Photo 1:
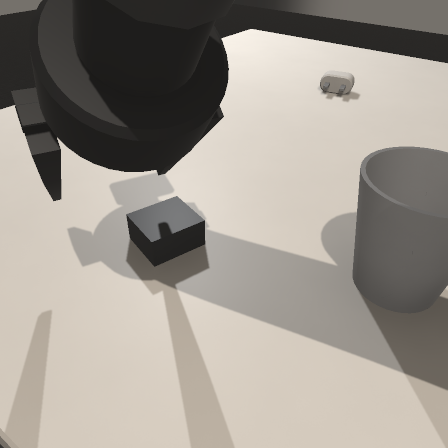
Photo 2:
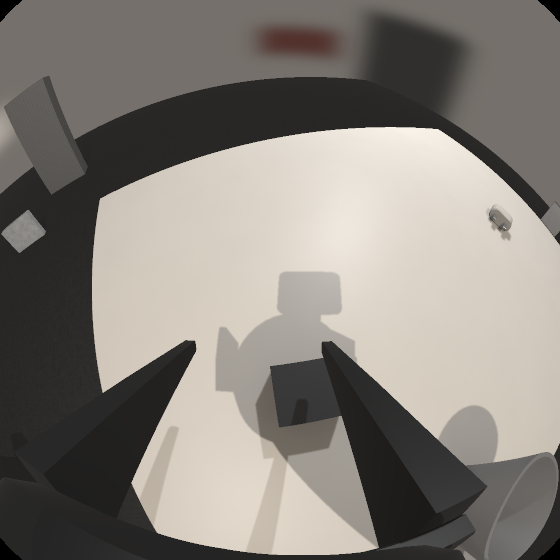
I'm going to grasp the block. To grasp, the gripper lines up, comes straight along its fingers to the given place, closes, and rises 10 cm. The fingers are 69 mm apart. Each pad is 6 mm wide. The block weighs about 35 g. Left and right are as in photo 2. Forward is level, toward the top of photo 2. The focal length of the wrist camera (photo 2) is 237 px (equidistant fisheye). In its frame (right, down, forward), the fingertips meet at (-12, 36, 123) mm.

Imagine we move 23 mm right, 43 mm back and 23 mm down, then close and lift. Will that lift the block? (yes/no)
no
